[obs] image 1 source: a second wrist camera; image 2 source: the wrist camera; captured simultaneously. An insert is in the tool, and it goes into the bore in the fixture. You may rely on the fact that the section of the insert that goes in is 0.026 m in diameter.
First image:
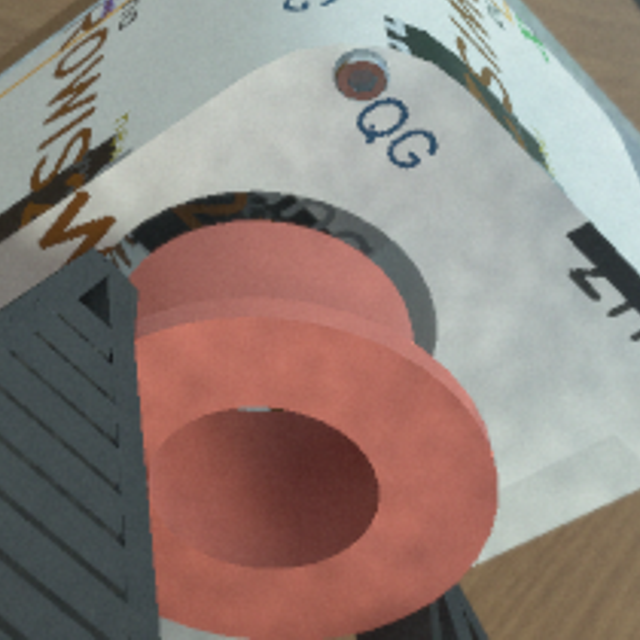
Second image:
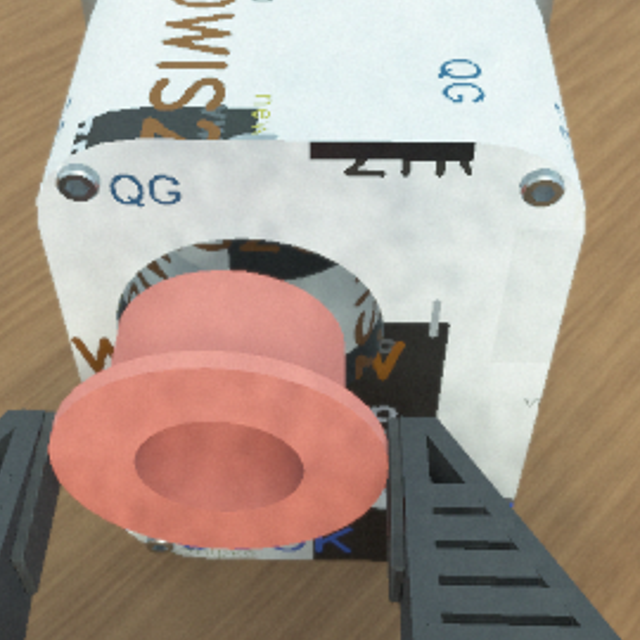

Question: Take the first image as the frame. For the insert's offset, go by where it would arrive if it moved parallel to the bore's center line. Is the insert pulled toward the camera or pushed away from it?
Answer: pulled
